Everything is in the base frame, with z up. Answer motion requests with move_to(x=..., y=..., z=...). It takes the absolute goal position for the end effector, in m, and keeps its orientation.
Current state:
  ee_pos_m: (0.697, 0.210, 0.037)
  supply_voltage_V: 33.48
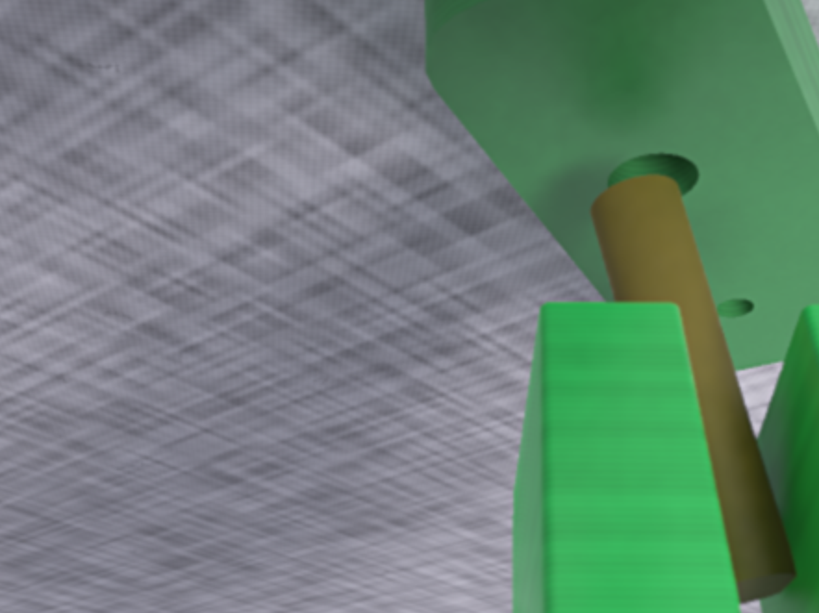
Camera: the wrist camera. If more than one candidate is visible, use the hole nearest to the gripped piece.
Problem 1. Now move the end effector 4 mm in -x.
move_to(x=0.693, y=0.210, z=0.037)
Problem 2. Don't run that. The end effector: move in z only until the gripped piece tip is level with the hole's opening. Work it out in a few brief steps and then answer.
Now at (0.697, 0.210, 0.037)
Move by (0.000, 0.000, -0.005)
x: 0.697 + 0.000 = 0.697
y: 0.210 + 0.000 = 0.210
z: 0.037 - 0.005 = 0.032
Answer: move_to(x=0.697, y=0.210, z=0.032)
